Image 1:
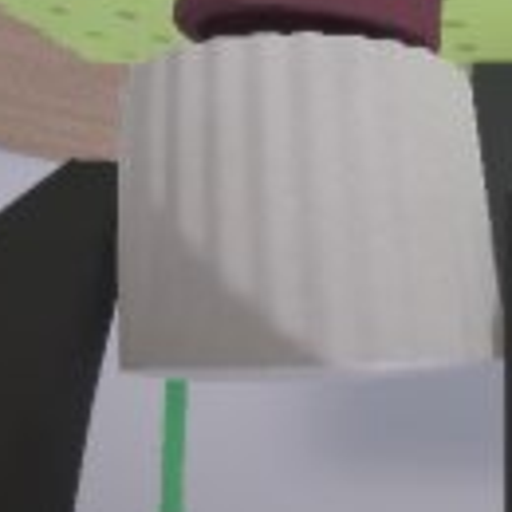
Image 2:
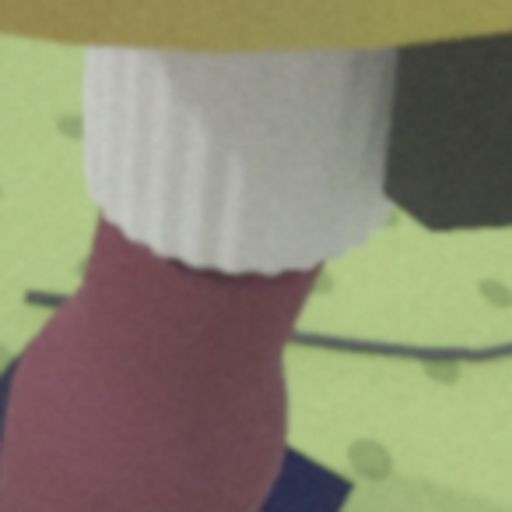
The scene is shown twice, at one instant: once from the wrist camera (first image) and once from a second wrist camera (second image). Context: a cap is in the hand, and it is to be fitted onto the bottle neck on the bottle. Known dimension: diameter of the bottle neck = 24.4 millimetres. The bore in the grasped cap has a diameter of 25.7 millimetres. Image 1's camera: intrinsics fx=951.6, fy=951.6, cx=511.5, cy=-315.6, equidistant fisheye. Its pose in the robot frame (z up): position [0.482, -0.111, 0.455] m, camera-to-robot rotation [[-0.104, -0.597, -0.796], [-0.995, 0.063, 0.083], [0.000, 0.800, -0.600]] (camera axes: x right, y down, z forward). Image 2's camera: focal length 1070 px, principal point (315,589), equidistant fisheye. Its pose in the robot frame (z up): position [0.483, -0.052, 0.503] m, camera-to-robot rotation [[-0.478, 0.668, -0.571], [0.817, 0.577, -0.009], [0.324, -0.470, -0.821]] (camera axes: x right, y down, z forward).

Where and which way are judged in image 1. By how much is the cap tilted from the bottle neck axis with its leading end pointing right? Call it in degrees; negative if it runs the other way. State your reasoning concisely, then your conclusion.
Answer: Leading end at (296,99)
20 mm back along its center line: (310,320)
If it were straight, that would be at (282,320)
The difference has a component of 27.9 px right
At about 12.27 px/mm, that's 27.9 / 12.27 = 2.3 mm
Its rear end leans asin(2.3 / 20) = 7° that way, so its leading end points left
Answer: -7
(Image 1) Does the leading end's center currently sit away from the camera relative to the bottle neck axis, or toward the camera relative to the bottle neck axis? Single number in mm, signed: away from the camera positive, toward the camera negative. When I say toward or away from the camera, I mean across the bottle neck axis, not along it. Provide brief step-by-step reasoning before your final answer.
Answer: Image 1: leading end at (296,99), bottle neck at (305,43)
Image 2: leading end at (241,166), bottle neck at (223,202)
Let g be the gap along the axis, d the offset away from image 1's camera, and s the offset to the right in image 1
s ≈ -0.4 mm
In image 1 it looks 5.1 mm out along the axis: 0.97 g + 0.25 d = 5.1
In image 2 it looks 0.4 mm across the axis (right is positive): 0.64 d - 0.77 s = 0.4
Solving: g = 5.2 mm, d = 0.1 mm
Answer: 0.1
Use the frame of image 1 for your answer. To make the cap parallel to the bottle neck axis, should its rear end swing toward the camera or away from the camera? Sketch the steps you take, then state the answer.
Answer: If it were straight, the cap would be seen about 79° from end-on
It's seen about 71° from end-on
Its rear end leans 79 - 71 = 8° toward the camera, so its leading end points away from the camera
Answer: Away
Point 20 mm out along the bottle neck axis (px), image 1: (290,262)
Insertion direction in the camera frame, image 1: [0.00, -0.80, 0.60]
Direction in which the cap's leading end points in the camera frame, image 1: [-0.14, -0.72, 0.68]
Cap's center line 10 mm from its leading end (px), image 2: (252,84)
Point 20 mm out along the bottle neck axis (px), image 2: (283,44)
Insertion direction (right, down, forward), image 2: [-0.32, 0.47, 0.82]
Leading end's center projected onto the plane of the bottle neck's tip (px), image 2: (227,204)
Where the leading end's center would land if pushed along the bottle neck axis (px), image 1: (300,43)
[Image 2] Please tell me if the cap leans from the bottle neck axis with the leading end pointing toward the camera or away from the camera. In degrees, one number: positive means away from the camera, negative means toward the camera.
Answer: 2
